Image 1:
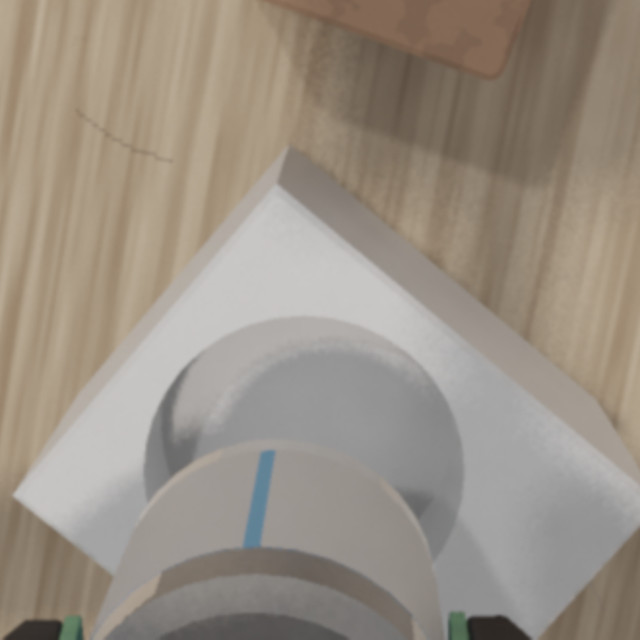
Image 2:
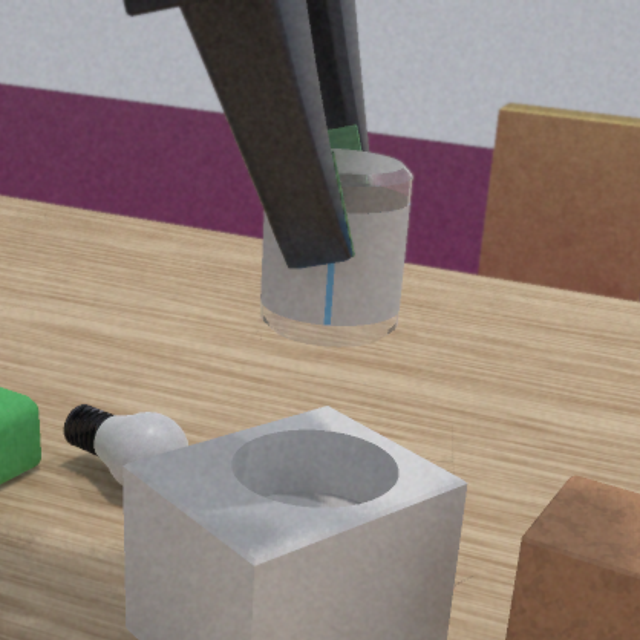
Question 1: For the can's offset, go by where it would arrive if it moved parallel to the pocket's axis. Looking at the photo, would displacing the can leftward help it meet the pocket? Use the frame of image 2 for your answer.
Yes

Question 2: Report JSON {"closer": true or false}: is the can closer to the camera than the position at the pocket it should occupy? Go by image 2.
{"closer": false}
